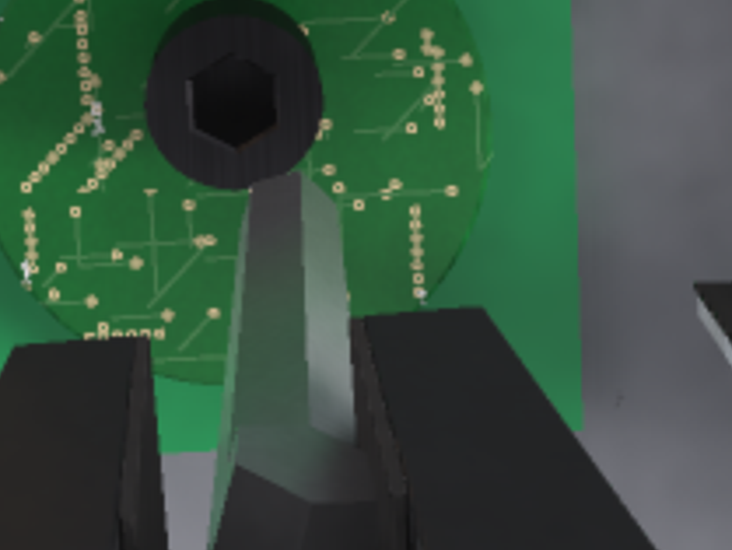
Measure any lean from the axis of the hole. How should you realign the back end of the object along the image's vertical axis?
Tilt it down
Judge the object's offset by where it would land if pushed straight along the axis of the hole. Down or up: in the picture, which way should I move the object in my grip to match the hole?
up
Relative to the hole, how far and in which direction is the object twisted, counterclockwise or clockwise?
It's twisted 17° clockwise.
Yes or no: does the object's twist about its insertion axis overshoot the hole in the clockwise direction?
Yes
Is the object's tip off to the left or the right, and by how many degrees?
The right, 2°
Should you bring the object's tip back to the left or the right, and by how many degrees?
The left, 2°
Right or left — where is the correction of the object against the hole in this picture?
Left
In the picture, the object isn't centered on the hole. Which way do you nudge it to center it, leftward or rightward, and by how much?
Leftward, 4 mm
